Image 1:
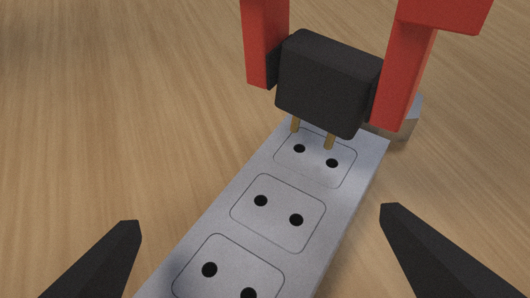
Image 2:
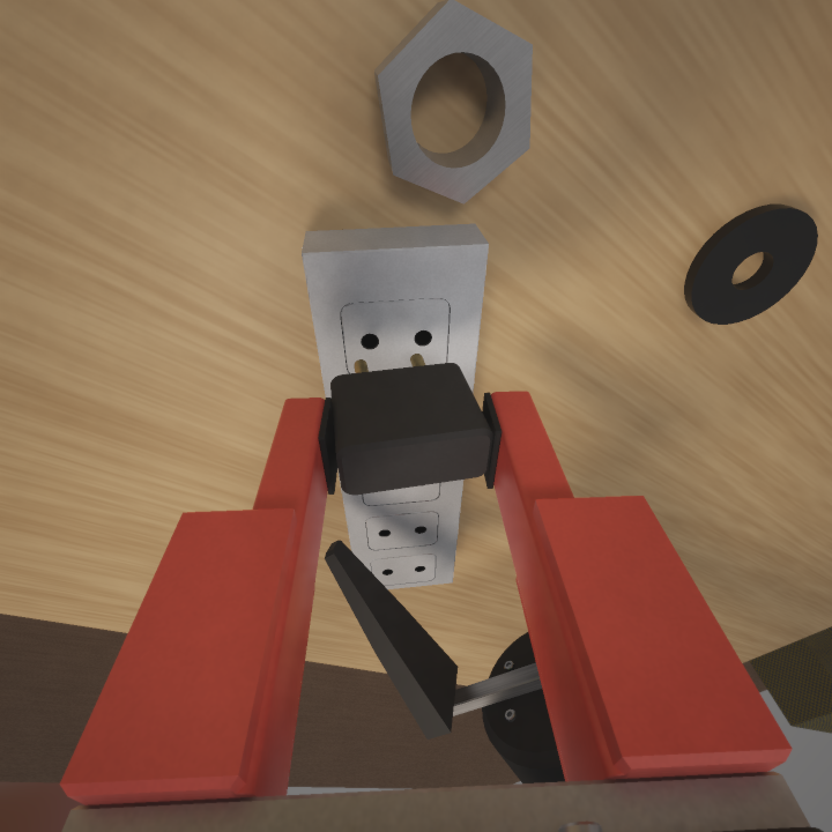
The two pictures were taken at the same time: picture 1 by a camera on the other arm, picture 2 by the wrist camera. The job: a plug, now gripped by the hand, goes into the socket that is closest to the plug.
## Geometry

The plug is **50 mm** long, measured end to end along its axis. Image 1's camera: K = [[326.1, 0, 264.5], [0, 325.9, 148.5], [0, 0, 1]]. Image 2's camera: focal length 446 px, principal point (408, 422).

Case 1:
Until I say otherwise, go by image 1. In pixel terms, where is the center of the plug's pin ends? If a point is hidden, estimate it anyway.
(310, 138)
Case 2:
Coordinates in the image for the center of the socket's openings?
(315, 155)
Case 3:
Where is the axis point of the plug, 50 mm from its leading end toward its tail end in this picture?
(334, 52)
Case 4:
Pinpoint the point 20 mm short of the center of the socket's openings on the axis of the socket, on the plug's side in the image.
(320, 128)
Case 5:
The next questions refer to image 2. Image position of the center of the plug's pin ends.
(388, 361)
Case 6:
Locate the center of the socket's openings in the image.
(396, 340)
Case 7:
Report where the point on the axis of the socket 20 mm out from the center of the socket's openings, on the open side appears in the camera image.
(401, 372)
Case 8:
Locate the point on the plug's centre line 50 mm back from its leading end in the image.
(417, 464)
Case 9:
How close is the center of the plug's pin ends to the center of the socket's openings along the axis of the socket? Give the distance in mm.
12 mm
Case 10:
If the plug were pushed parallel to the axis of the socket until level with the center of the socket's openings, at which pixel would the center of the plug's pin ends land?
(386, 343)
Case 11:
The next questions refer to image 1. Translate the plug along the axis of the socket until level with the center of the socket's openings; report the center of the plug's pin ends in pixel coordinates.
(308, 153)
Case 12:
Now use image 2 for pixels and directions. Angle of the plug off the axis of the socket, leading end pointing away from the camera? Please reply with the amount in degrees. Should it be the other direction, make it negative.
1
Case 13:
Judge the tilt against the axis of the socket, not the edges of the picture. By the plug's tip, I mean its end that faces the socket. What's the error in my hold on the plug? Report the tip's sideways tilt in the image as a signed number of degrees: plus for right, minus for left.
-4°
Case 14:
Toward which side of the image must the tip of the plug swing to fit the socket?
Right
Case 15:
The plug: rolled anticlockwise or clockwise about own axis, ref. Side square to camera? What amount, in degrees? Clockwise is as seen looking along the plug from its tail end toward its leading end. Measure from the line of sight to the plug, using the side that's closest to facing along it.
clockwise, 11°
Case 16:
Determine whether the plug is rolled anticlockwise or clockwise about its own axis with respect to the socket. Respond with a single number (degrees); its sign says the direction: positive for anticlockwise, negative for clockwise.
0
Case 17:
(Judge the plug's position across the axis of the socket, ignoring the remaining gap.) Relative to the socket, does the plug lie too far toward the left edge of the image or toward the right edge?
It lies too far toward the left edge.
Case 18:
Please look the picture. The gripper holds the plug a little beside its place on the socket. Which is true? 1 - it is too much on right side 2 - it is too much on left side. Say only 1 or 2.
2
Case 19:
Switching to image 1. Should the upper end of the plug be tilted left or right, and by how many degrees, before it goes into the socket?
Left, 5 degrees
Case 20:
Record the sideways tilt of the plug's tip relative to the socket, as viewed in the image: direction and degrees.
Left, 5°
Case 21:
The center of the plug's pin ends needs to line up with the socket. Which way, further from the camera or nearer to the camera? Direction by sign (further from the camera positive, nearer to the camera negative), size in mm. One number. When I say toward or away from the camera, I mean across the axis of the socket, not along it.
0
